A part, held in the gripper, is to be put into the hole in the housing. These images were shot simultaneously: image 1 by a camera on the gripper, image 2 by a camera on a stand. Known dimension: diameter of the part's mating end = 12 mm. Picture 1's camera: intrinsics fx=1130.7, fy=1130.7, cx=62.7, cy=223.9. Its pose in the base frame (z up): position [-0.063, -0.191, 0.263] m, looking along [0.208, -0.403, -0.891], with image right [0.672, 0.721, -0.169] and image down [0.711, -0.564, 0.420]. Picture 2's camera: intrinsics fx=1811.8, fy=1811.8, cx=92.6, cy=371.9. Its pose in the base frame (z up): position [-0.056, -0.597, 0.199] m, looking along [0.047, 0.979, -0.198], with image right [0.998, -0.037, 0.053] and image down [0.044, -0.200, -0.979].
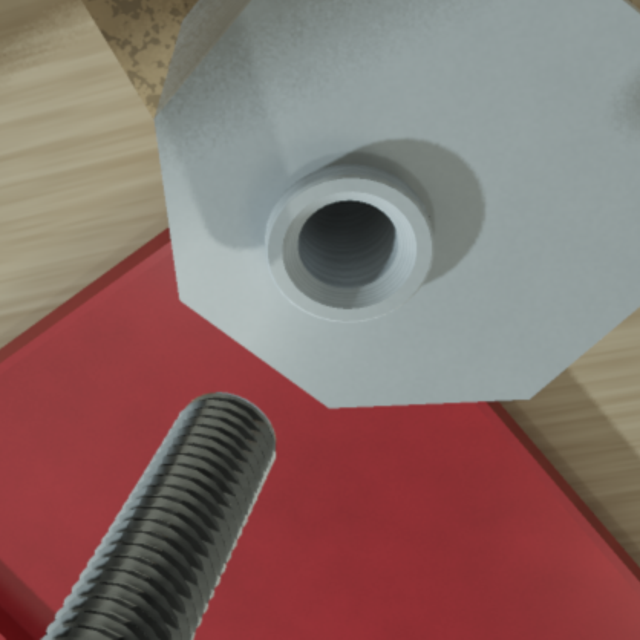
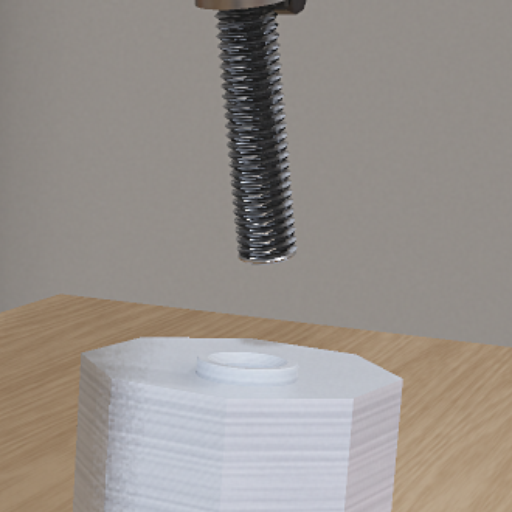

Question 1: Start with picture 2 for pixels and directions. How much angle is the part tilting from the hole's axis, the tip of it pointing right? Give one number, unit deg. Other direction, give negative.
+9
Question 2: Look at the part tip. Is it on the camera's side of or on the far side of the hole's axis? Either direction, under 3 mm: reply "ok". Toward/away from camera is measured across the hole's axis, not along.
camera's side
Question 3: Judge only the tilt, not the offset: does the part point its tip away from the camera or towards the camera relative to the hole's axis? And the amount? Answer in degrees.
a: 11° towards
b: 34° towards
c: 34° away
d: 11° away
d
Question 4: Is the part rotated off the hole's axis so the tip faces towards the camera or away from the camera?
away
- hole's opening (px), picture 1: (348,251)
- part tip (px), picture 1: (228,434)
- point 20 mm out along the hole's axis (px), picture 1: (358,330)
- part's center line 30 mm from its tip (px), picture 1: (137,604)
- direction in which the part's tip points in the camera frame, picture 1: [0.40, -0.38, 0.83]
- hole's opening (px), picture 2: (247,359)
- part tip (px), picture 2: (267,255)
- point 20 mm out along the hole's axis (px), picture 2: (254,265)
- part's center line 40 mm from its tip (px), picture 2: (249,55)
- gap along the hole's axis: 24.6 mm
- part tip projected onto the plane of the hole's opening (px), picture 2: (258,377)
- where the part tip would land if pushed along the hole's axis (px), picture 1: (235,327)
